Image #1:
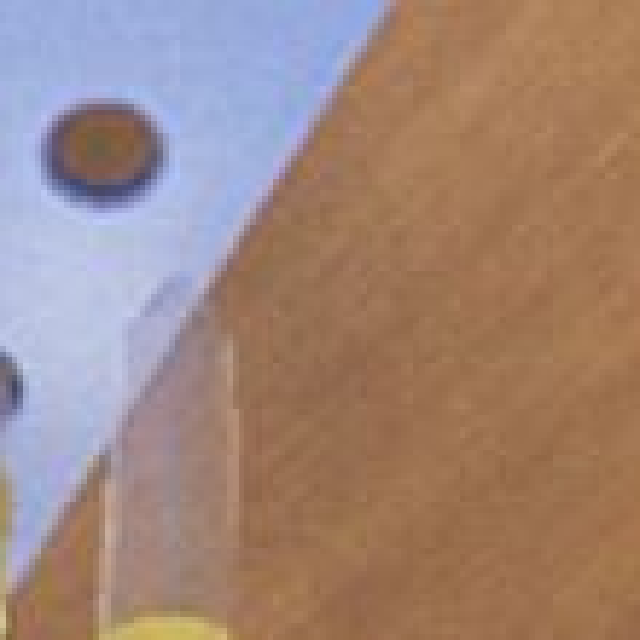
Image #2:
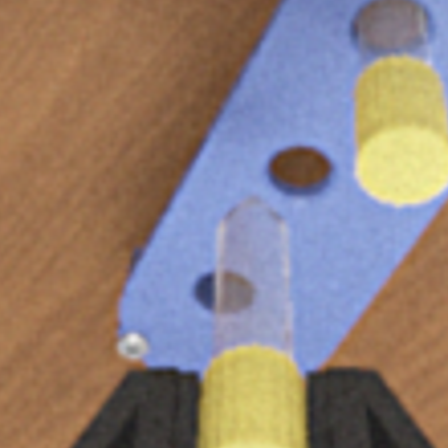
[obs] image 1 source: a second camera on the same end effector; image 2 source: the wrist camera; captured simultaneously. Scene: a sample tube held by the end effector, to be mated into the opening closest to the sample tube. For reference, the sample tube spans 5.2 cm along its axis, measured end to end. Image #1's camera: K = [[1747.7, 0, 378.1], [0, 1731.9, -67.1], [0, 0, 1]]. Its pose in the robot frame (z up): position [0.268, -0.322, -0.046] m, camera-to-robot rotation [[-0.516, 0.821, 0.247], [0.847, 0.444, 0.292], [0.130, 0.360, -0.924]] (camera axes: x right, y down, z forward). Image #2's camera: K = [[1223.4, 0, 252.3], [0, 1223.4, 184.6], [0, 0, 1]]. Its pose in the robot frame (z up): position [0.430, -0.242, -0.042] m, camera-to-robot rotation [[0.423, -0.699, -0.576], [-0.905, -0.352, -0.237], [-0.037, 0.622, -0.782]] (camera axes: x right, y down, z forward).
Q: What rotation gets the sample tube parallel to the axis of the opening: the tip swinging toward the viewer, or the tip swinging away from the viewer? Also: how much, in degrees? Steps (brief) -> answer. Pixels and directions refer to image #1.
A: If it were straight, the sample tube would be seen about 33° from end-on
It's seen about 40° from end-on
Its rear end leans 40 - 33 = 7° away from the viewer, so its tip points toward the viewer
=> 7 degrees away
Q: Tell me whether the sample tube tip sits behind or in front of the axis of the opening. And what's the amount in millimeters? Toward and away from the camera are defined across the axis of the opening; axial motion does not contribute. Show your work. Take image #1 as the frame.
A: Image #1: tip at (178, 285), opening at (104, 155)
Image #2: tip at (252, 201), opening at (300, 175)
Let g be the gap along the axis, d the offset away from image #1's camera, and s the offset to the right in image #1
s ≈ 6.0 mm
In image #1 it looks 10.4 mm out along the axis: 0.47 g + 0.88 d - 0.04 s = 10.4
In image #2 it looks 3.5 mm out along the axis: 0.62 g - 0.79 d + 0.04 s = 3.5
Solving: g = 12.3 mm, d = 5.5 mm
=> 5.5 mm behind
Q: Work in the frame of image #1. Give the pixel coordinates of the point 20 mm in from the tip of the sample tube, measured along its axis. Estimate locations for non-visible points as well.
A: (172, 469)
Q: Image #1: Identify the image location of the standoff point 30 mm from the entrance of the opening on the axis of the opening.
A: (97, 359)
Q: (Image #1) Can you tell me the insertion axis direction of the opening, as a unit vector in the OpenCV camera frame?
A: [-0.13, -0.36, 0.92]
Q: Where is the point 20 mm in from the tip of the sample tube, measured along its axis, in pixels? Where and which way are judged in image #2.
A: (252, 289)
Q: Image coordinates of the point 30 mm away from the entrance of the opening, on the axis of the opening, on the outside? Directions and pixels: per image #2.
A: (298, 325)
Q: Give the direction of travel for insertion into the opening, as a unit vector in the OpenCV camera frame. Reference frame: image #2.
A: [0.04, -0.62, 0.78]
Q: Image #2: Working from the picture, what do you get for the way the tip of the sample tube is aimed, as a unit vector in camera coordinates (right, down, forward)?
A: [0.00, -0.51, 0.86]
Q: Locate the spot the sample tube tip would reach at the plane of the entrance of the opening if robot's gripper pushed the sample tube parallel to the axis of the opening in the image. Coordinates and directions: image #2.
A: (255, 146)
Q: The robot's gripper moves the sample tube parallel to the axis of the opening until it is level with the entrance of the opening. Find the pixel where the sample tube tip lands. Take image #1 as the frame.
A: (175, 209)
